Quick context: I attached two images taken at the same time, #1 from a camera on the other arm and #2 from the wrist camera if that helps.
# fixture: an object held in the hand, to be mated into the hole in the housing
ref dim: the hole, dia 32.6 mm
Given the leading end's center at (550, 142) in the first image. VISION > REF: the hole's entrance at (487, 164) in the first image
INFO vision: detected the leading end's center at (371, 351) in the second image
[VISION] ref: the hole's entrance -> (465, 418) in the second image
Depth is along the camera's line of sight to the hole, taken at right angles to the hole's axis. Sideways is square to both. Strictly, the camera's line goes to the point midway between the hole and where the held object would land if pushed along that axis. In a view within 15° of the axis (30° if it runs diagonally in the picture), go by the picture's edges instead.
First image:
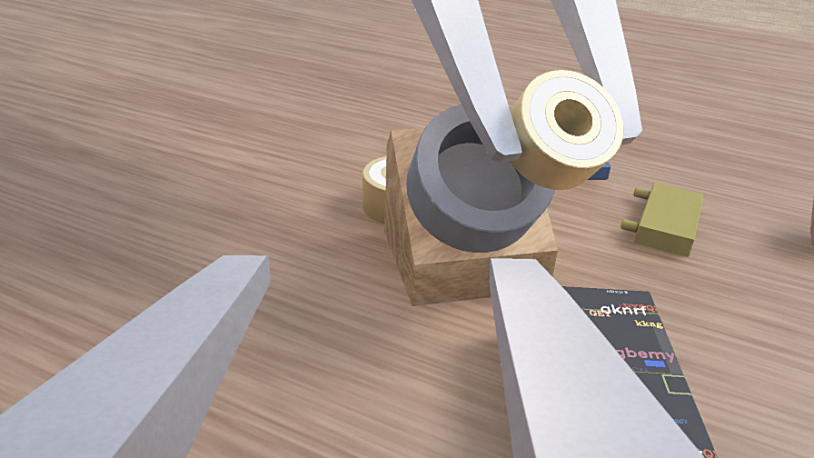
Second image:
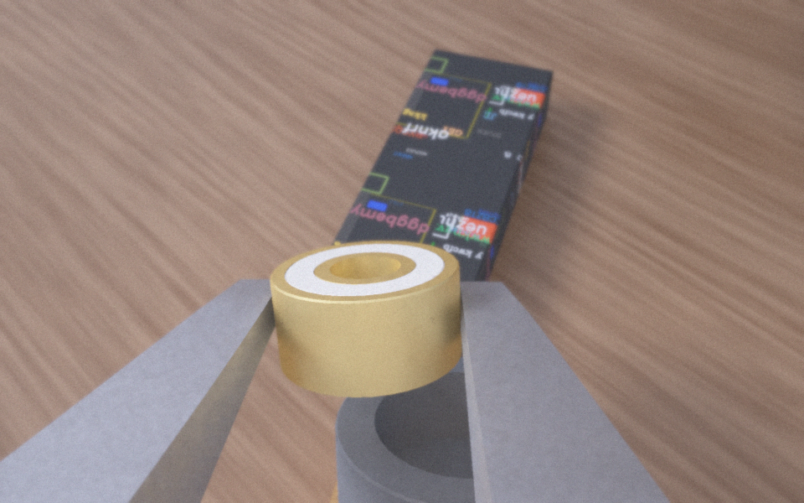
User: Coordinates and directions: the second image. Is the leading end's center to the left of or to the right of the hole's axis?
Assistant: Left
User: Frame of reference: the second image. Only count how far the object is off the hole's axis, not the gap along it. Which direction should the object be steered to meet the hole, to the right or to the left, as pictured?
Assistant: It should be steered to the right.
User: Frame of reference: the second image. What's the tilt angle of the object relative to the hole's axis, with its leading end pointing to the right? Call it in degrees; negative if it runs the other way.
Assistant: 3.1
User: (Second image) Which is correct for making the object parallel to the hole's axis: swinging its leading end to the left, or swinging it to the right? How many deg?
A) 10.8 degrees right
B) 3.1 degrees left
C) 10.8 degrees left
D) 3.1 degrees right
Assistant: B
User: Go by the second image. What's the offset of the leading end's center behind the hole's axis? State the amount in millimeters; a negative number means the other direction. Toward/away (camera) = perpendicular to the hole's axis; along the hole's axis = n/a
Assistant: 1.7
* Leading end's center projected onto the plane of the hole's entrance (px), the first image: (537, 161)
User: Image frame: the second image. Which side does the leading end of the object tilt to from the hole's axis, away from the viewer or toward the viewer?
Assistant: Toward
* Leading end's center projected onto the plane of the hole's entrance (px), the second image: (372, 412)
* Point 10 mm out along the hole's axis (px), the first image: (496, 148)
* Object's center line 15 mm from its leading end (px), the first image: (572, 118)
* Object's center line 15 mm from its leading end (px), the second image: (365, 270)
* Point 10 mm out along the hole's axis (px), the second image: (466, 369)
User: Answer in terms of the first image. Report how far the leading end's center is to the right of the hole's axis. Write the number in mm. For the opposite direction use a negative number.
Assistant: 12.7
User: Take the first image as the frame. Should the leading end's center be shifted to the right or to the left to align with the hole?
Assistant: Left
